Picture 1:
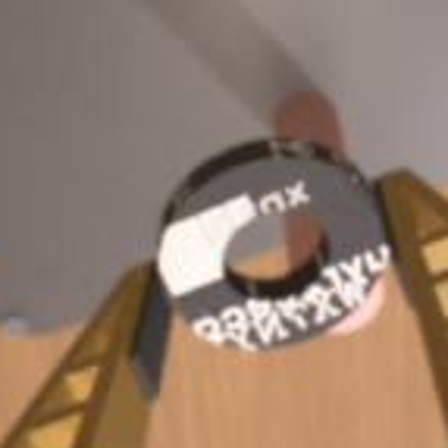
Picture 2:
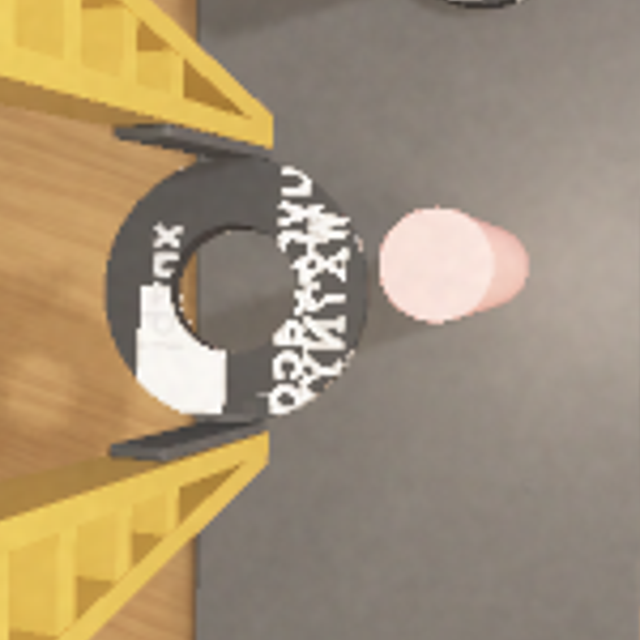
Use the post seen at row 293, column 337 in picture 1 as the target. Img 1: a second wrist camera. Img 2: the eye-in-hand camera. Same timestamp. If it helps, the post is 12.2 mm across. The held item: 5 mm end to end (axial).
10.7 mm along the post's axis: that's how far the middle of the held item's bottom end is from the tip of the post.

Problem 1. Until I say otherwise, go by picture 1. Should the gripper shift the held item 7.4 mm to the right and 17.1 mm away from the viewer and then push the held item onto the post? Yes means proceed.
No. Tilt the held item's tail end 6 degrees to the left and 6 degrees toward the viewer, pivoting on its leading end. Then make that move, and push it straight on.
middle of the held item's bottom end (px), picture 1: (269, 233)
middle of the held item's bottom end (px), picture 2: (241, 291)
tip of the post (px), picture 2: (435, 264)
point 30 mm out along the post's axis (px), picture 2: (383, 263)
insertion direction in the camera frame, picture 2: [0.29, -0.02, 0.96]
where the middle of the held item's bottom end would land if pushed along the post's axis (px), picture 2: (270, 290)
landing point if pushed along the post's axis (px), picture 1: (265, 188)
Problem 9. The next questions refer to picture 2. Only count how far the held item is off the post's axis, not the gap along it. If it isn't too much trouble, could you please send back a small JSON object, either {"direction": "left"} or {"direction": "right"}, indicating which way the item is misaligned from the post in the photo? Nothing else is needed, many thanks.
{"direction": "left"}
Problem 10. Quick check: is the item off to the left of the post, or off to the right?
It's off to the left.
